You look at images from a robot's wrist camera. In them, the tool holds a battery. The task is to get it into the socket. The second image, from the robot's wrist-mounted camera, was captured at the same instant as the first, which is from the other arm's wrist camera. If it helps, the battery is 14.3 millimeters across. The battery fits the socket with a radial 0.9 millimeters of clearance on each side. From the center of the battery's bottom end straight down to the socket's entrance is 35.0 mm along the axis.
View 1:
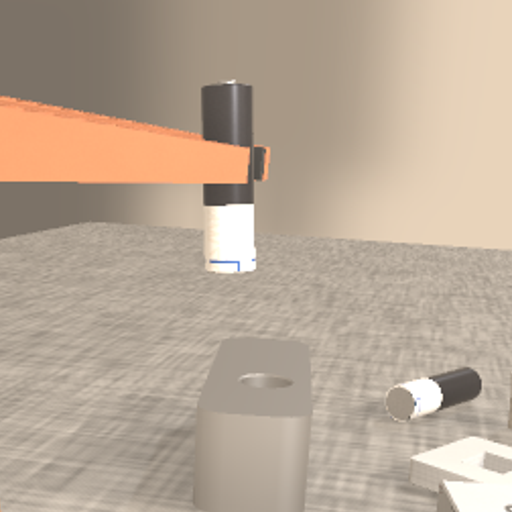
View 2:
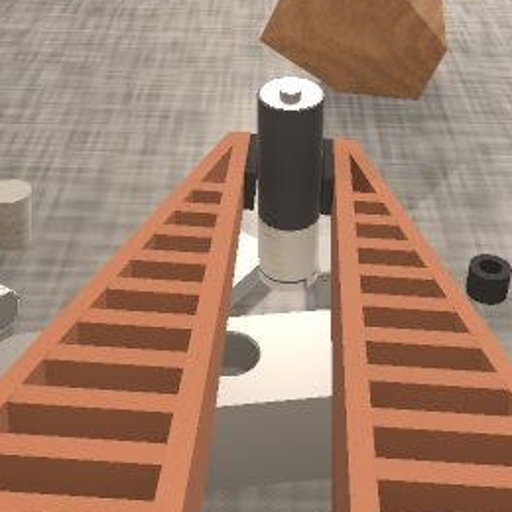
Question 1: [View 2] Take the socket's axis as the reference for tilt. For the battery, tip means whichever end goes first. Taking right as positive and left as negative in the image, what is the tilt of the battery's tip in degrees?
1.7°

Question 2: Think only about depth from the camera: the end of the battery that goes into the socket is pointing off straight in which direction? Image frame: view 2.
Away from the camera

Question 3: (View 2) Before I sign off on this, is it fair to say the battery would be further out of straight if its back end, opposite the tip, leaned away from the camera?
No

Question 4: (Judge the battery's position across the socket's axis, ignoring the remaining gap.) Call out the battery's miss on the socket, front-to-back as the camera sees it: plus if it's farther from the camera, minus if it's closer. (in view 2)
-10 mm

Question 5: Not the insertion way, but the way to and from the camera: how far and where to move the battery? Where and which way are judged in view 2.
10 mm farther from the camera

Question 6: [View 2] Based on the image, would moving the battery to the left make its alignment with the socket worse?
No

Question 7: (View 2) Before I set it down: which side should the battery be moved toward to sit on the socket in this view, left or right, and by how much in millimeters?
Left, 14 millimeters
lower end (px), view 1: (229, 271)
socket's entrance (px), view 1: (266, 380)
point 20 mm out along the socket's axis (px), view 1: (270, 317)
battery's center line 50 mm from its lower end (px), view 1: (226, 86)
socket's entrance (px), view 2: (228, 353)
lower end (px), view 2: (288, 272)
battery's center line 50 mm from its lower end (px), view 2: (290, 93)
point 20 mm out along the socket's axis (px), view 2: (229, 293)
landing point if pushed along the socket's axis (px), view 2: (282, 381)
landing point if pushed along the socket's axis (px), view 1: (223, 388)

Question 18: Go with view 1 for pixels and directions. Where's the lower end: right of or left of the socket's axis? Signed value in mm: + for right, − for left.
-13

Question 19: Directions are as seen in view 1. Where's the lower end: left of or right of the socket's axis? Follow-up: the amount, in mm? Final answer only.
left, 13 mm
